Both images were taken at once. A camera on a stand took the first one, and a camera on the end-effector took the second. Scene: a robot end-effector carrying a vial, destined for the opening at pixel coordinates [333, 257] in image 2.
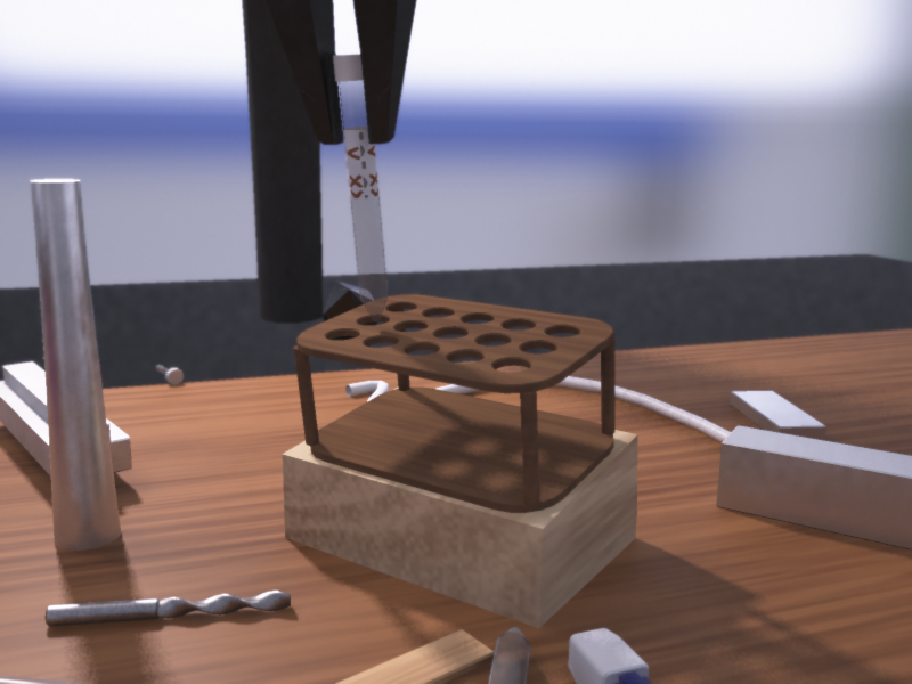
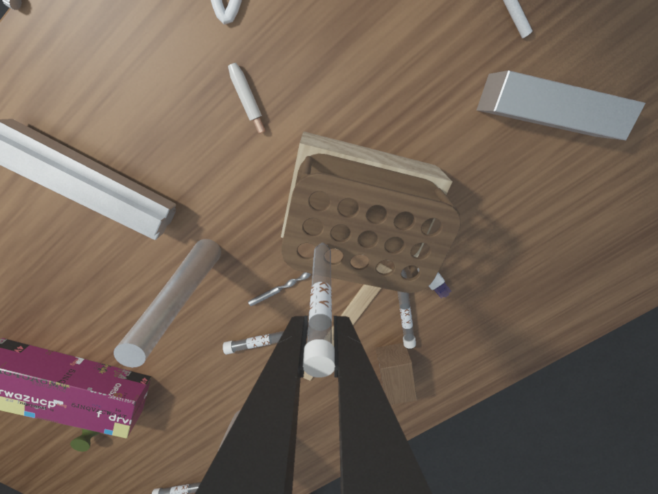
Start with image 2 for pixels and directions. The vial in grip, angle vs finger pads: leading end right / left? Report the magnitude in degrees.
0°

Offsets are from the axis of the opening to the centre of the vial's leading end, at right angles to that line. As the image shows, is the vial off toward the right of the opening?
No

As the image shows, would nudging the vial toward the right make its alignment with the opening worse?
No

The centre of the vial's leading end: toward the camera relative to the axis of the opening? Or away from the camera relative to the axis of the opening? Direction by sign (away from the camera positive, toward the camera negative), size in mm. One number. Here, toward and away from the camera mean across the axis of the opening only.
-11.6

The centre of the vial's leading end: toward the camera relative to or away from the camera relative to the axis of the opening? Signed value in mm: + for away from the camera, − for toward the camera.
-11.6

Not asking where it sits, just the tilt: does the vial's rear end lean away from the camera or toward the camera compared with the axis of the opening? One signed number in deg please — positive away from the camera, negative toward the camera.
0
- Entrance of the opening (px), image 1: (381, 340)
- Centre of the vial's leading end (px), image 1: (376, 320)
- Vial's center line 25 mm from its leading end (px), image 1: (370, 253)
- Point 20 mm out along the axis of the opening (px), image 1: (376, 285)
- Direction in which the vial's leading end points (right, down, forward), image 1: [0.06, 0.94, 0.34]
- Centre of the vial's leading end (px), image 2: (322, 244)
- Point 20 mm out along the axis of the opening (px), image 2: (334, 275)
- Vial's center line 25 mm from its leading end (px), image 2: (322, 267)
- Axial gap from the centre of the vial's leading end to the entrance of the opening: 3.2 mm
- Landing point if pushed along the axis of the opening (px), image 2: (322, 241)
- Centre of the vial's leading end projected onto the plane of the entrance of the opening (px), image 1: (377, 329)
